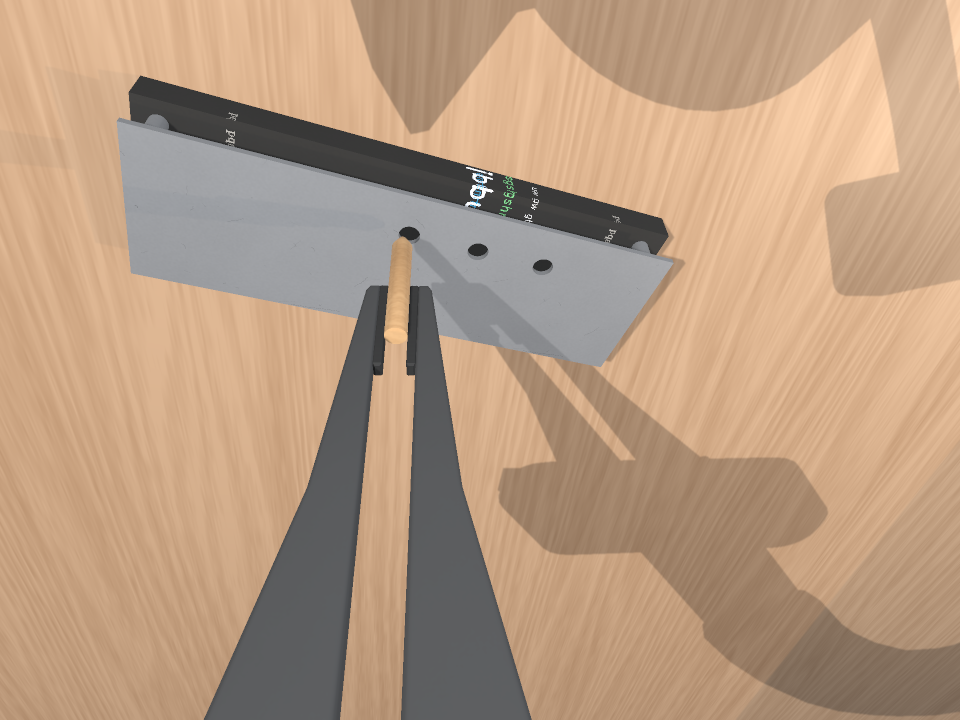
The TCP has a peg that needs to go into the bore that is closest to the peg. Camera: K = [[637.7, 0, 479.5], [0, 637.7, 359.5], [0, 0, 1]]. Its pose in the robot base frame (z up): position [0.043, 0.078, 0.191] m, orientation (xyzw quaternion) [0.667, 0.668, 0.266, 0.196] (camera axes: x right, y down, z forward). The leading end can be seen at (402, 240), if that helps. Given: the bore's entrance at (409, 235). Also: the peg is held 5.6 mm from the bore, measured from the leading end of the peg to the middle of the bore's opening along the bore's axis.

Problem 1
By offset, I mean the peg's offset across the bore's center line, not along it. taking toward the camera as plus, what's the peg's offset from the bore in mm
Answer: +2.6 mm
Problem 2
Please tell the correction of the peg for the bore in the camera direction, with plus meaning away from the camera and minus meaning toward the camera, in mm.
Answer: +2.6 mm
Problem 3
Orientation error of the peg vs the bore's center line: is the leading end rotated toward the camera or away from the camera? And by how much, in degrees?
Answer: 0°
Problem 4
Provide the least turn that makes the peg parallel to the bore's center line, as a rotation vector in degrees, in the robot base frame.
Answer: [0, 0, 0]
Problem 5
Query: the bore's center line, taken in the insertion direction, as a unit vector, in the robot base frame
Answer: [-0.17, 0.05, -0.98]
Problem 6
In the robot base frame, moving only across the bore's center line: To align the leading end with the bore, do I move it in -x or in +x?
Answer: +x
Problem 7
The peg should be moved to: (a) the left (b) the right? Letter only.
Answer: b
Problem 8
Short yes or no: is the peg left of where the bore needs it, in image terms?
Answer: Yes
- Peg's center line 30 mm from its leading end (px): (396, 318)
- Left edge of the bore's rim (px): (398, 234)
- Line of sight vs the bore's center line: 37°
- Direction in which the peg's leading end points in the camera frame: [-0.04, -0.74, 0.67]
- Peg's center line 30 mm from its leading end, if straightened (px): (397, 318)
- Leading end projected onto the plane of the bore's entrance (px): (403, 227)
